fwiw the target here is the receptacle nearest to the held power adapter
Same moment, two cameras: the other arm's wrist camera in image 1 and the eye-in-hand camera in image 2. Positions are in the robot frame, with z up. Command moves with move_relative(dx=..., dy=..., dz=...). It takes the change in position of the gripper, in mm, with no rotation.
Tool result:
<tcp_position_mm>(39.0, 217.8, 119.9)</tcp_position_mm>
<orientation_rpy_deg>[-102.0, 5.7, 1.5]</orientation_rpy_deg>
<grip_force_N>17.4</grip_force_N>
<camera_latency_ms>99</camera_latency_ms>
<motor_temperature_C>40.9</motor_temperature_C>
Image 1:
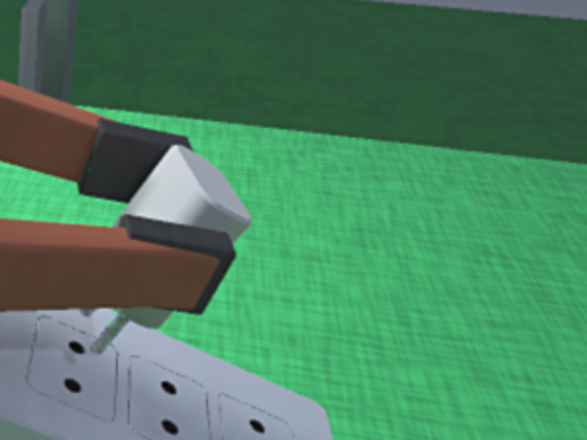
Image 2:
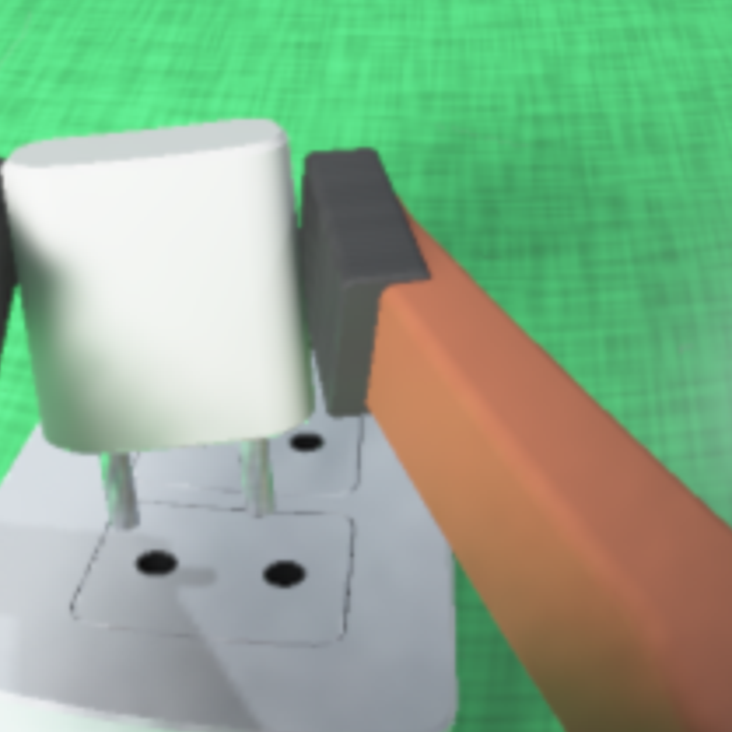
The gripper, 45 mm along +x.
move_relative(dx=45.0, dy=0.0, dz=0.0)
